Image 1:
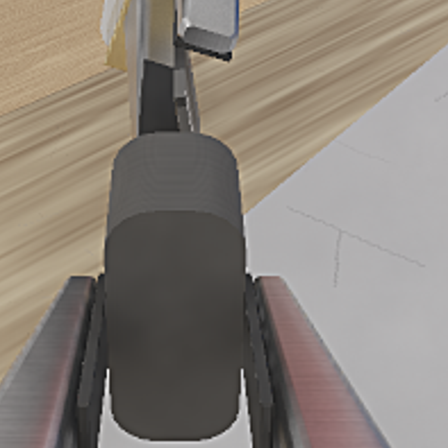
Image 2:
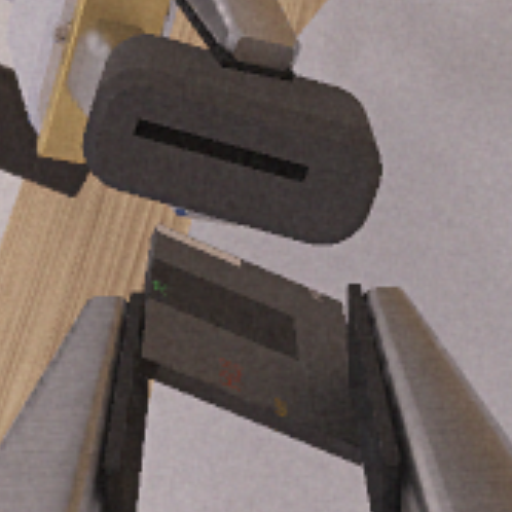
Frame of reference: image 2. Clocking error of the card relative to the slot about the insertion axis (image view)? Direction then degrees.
CW 8 deg

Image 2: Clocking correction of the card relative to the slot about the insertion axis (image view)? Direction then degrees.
CCW 8 deg

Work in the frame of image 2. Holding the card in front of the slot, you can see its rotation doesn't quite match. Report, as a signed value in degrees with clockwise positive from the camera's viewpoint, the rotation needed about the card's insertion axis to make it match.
-8 degrees

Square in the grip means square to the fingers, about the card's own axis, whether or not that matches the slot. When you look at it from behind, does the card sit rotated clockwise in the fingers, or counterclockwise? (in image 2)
clockwise

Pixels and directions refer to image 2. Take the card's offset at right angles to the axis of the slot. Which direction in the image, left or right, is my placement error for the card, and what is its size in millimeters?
Right, 3.0 mm

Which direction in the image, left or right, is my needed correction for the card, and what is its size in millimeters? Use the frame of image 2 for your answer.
Left, 3.0 mm

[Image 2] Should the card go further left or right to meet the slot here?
left

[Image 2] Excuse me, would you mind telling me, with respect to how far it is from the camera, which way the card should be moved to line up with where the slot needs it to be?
Nearer the camera

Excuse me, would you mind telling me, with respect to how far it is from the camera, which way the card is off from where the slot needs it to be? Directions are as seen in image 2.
Too far from the camera

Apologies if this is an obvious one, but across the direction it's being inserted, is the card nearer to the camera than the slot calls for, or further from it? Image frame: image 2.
further
